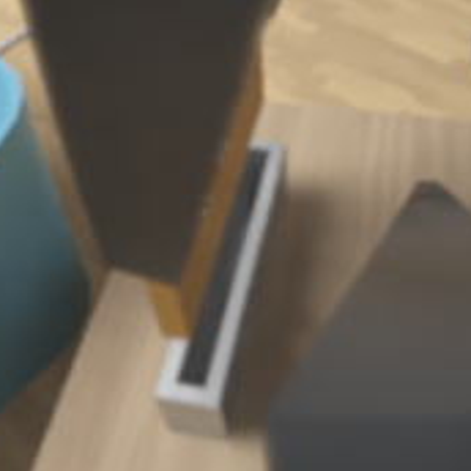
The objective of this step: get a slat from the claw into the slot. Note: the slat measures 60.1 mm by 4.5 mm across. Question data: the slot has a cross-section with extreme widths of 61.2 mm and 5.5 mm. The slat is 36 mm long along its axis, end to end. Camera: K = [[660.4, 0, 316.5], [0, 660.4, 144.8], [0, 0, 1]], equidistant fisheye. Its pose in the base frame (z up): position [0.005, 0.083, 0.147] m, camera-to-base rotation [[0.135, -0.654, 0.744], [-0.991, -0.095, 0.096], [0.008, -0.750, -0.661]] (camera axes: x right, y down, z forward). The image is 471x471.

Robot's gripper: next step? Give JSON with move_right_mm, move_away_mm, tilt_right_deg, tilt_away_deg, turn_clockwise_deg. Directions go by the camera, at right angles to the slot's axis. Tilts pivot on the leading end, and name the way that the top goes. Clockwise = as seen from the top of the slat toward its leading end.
{"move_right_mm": 0.2, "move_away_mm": 0.5, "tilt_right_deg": 0, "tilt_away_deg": 0, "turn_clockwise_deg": 0}

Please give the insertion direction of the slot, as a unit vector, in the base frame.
[0.00, 0.00, -1.00]

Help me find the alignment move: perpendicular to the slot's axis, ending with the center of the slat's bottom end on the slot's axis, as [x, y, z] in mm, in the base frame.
[0.5, 0.0, 0.0]

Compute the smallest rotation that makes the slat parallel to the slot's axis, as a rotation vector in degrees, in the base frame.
[0, 0, 0]
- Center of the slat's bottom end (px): x=220, y=199
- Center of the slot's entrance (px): x=229, y=250
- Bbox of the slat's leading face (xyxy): [161, 98, 265, 342]
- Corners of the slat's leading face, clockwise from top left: x=244, y=98, x=265, y=99, x=189, y=342, x=161, y=337
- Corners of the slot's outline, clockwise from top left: x=247, y=147, x=271, y=149, x=206, y=388, x=174, y=383
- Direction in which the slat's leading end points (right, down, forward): [-0.01, 0.75, 0.66]
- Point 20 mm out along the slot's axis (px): x=219, y=178
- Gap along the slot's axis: 15.1 mm
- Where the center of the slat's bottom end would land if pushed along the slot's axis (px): x=228, y=252
